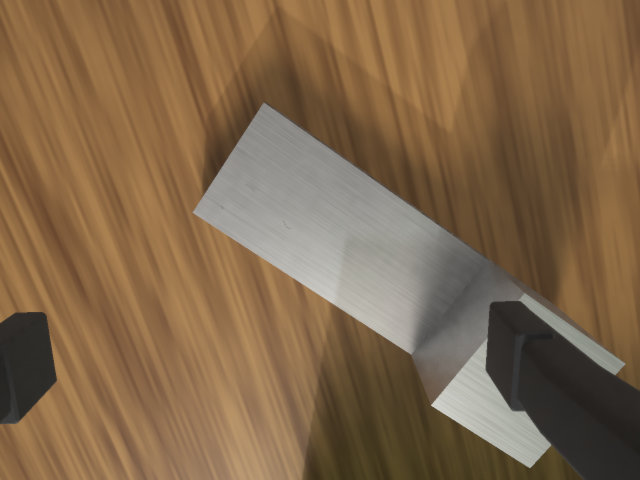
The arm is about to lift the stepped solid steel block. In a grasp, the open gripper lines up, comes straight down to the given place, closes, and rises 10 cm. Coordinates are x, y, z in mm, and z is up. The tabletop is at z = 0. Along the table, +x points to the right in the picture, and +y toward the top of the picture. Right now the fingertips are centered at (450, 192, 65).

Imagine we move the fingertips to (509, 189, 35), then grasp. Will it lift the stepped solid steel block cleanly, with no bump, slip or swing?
No.
